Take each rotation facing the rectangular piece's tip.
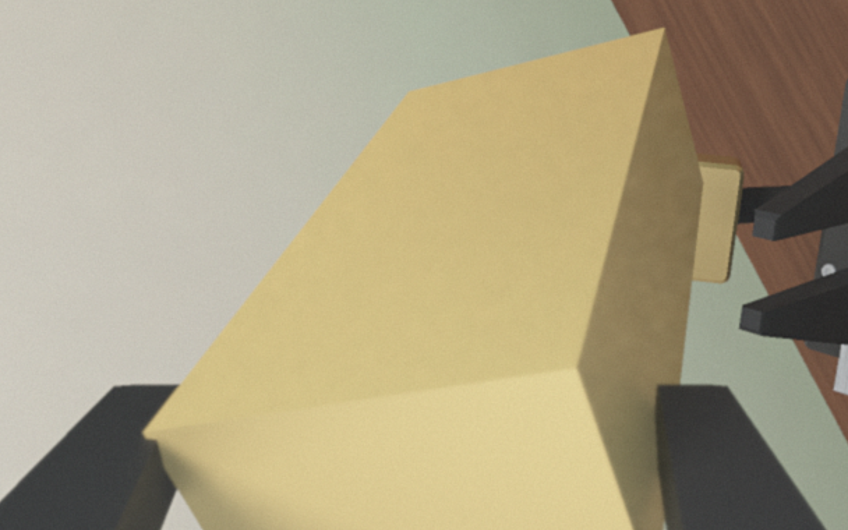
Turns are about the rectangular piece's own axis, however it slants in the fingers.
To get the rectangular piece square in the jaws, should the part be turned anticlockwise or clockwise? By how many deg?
Anticlockwise, 18 degrees
